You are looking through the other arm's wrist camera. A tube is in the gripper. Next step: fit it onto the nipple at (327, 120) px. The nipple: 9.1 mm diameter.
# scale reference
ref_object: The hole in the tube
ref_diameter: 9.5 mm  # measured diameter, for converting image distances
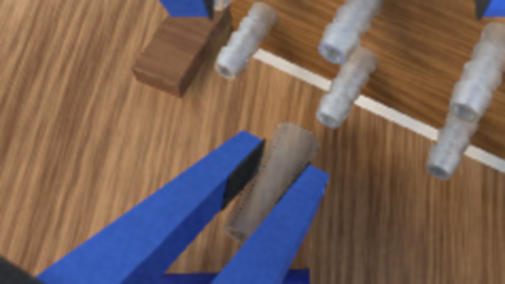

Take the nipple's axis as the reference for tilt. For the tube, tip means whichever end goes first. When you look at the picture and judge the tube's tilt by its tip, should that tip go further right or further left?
The tip should go further right.
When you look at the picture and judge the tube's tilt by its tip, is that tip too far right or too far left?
The tip is too far left.
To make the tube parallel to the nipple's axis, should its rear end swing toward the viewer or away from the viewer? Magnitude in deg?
Toward, 1 degree
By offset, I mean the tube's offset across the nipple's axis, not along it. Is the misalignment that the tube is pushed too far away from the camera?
Yes
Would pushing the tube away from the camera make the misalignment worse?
Yes
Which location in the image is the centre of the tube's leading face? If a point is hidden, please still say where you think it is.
[299, 134]
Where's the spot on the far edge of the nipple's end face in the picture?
[324, 124]
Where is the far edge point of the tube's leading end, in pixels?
[295, 142]
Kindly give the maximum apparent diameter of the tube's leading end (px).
46 px
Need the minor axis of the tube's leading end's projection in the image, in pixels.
17 px
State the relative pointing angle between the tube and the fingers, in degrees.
27 degrees
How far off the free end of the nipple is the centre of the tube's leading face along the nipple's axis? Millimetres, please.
0 mm
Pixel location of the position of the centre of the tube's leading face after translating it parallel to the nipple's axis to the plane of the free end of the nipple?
[300, 133]
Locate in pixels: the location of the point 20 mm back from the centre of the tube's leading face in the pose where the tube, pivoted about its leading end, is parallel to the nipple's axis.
[266, 189]
